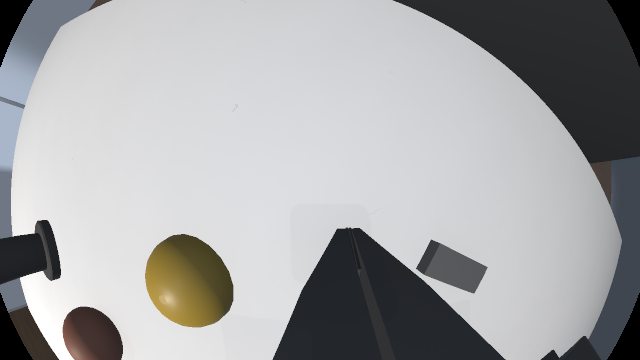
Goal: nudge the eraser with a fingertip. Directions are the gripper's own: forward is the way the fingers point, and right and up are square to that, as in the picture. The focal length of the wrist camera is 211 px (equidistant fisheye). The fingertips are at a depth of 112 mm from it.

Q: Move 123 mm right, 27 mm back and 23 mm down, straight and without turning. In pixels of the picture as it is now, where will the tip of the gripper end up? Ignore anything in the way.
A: (512, 267)

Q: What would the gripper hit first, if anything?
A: The eraser

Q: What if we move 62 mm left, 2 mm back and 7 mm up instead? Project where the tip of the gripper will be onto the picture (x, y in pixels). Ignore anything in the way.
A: (234, 228)
